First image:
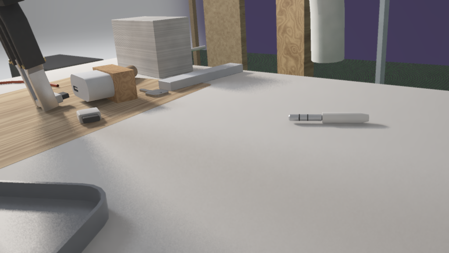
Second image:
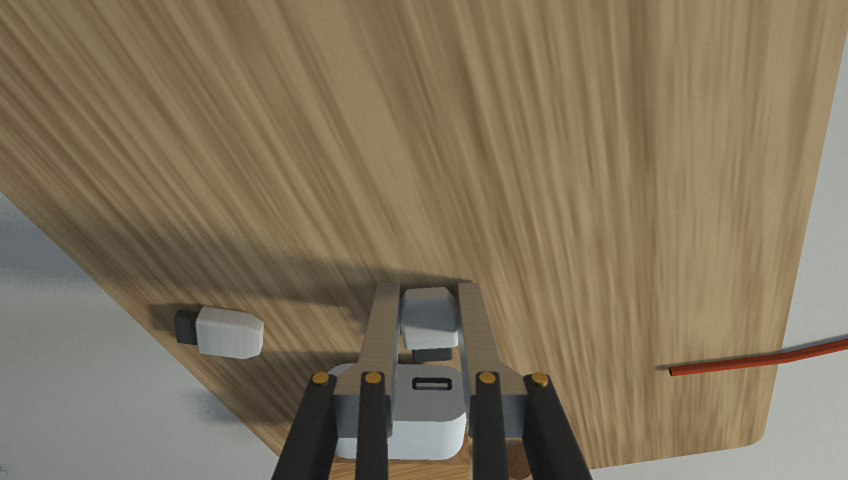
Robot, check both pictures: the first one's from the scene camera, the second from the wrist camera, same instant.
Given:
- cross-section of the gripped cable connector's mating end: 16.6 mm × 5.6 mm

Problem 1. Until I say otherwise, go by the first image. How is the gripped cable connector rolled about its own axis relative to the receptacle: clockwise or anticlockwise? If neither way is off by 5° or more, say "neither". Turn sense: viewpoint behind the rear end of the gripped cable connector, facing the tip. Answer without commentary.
neither
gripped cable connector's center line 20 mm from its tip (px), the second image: (429, 321)
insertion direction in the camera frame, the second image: [-0.03, 0.78, 0.62]

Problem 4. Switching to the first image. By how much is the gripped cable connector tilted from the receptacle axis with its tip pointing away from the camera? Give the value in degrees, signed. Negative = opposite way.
5

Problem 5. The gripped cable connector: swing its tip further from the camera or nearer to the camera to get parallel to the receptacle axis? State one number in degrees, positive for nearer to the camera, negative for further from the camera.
5
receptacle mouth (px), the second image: (432, 383)
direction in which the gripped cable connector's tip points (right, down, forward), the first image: [0.71, -0.36, 0.60]
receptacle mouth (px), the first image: (75, 88)
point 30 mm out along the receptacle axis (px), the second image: (434, 338)

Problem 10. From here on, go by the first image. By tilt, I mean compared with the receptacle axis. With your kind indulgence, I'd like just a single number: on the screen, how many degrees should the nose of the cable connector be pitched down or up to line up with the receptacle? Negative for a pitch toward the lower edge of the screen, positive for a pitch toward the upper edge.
-7°
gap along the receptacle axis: 12.3 mm
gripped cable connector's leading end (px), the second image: (432, 356)
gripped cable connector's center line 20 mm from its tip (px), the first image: (50, 99)
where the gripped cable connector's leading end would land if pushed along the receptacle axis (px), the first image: (76, 92)

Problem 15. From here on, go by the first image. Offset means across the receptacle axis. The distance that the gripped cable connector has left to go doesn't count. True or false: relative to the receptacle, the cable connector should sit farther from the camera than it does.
False

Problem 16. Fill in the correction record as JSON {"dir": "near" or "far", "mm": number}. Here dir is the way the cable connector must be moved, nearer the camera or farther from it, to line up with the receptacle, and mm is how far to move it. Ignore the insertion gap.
{"dir": "near", "mm": 0.8}
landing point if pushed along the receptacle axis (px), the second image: (431, 374)
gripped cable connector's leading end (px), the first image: (66, 94)
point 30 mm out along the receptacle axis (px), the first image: (50, 93)
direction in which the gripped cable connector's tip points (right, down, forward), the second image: [0.08, 0.84, 0.53]
